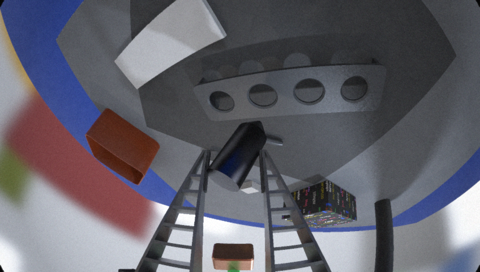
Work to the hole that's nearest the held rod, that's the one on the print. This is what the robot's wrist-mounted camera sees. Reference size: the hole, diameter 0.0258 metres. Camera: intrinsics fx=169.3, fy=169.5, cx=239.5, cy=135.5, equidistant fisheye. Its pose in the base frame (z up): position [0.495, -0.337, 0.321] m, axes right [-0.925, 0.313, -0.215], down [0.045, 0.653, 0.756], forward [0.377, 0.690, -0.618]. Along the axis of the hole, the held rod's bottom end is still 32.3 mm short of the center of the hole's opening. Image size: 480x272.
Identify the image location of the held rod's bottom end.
[259, 122]
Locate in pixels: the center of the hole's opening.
[262, 96]
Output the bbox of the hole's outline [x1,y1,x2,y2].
[248, 85, 276, 107]
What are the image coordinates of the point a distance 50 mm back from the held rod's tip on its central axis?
[227, 173]
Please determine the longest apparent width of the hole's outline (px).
28 px
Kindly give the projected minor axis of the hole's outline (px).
22 px
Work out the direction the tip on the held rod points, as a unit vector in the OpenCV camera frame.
[0.47, -0.67, 0.57]
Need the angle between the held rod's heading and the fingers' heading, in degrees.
28°
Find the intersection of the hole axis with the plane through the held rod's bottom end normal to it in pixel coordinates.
[257, 121]
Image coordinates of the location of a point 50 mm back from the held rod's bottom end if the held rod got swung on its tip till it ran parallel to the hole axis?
[247, 180]
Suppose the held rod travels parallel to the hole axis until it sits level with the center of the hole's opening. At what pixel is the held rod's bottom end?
[264, 98]
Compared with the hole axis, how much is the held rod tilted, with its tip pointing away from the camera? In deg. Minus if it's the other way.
0
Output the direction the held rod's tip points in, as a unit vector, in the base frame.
[-0.24, 0.10, -0.96]
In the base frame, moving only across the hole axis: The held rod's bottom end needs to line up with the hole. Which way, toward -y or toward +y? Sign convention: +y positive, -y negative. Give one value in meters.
-0.0017
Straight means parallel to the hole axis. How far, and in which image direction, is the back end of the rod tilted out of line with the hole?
15° to the left
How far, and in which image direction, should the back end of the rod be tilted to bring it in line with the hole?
15° to the right
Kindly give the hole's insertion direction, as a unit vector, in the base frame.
[0.00, 0.00, -1.00]
